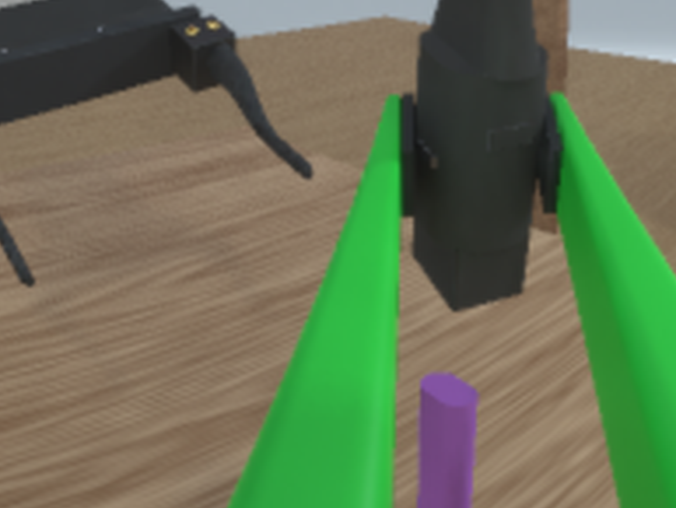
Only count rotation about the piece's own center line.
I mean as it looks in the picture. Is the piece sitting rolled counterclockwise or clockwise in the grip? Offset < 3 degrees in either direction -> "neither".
Counterclockwise
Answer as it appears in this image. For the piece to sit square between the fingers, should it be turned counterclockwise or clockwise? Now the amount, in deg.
Clockwise, 23 degrees
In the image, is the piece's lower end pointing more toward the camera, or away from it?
Away
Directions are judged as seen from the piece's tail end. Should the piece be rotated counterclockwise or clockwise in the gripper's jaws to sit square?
Clockwise
